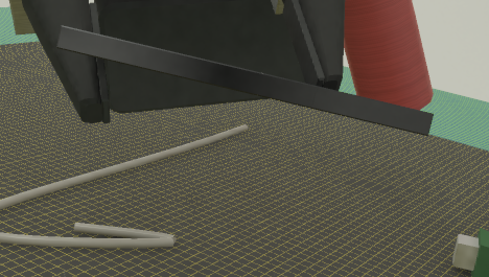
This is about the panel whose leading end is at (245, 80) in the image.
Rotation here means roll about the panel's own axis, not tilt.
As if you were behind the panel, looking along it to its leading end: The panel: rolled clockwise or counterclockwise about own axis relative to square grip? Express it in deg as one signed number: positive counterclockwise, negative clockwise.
+19

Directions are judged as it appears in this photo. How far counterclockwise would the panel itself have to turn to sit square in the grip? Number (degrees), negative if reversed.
+19
